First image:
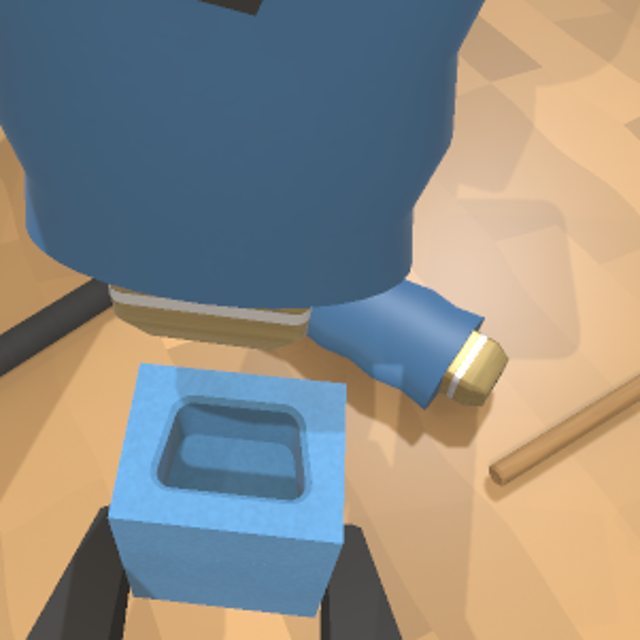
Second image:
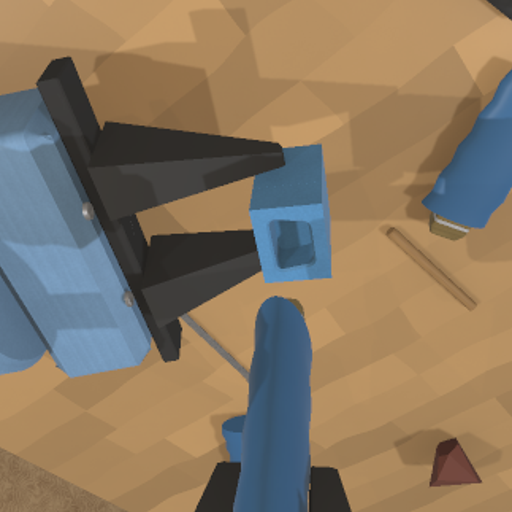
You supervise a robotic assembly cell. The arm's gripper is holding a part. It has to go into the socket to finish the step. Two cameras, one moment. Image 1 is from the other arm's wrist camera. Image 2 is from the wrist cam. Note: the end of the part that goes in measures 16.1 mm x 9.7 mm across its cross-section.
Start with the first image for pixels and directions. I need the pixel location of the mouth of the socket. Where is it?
(234, 446)

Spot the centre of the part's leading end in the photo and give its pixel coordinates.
(216, 308)

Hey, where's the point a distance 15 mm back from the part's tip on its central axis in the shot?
(216, 195)

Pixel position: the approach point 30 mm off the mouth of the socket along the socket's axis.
(238, 304)

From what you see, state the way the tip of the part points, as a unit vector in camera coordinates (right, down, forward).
[-0.02, 0.62, 0.78]

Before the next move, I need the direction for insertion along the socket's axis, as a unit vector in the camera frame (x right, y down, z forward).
[-0.02, 0.62, 0.78]

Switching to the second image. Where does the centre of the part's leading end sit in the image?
(285, 315)

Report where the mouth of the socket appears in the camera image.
(292, 245)

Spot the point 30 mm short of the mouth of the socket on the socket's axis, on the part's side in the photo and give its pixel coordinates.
(287, 323)

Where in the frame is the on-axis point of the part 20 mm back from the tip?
(281, 383)

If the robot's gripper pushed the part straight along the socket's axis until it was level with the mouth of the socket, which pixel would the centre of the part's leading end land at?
(290, 240)

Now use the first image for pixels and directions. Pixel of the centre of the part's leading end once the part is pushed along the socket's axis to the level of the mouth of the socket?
(217, 446)

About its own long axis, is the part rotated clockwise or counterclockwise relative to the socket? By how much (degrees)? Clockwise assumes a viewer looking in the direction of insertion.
2° clockwise

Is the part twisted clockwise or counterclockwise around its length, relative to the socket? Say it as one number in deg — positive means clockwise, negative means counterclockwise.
2

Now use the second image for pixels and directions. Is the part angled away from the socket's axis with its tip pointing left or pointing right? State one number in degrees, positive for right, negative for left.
0
